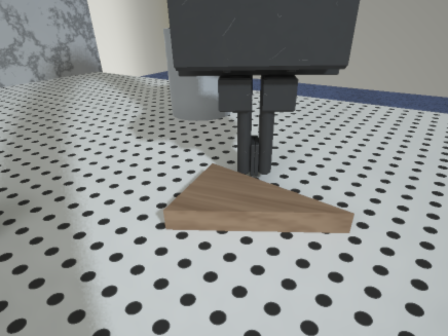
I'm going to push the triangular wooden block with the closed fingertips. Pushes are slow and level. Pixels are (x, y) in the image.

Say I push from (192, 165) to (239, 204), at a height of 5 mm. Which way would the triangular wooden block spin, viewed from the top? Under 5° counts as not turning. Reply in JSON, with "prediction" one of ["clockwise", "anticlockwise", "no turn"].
{"prediction": "clockwise"}
